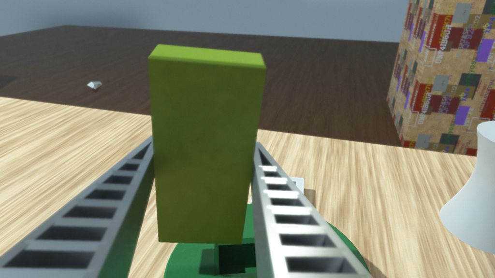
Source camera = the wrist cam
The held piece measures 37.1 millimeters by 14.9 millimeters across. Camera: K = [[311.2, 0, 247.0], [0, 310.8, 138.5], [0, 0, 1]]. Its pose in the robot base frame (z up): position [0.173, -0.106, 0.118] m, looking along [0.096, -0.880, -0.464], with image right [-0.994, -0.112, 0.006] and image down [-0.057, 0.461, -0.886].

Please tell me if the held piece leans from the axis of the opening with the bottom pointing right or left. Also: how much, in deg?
6° left

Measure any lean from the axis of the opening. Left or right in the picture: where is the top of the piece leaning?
Right

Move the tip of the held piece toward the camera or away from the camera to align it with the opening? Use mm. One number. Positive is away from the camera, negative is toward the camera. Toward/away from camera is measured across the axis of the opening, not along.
0.3

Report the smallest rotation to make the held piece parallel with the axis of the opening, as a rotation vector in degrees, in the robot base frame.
[2, 6, 0]

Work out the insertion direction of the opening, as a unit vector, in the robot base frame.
[0.00, 0.00, -1.00]

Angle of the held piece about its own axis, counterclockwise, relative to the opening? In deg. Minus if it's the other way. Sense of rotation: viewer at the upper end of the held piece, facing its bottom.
-2

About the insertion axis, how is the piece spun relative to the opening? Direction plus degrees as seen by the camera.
CW 2°

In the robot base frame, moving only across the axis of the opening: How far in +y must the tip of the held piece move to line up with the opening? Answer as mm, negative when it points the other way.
-5.2

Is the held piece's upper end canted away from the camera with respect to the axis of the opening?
No

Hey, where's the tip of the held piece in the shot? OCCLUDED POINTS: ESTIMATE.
(201, 231)

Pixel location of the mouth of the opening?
(258, 253)

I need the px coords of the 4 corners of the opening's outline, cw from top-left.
(218, 242), (294, 237), (302, 266), (218, 271)

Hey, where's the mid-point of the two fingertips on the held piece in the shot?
(206, 145)

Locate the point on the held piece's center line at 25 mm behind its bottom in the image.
(203, 191)

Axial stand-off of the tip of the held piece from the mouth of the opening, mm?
16.8 mm

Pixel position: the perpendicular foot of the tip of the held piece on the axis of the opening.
(259, 228)

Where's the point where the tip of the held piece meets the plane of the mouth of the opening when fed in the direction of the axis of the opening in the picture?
(203, 257)

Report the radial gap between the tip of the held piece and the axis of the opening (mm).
27.3
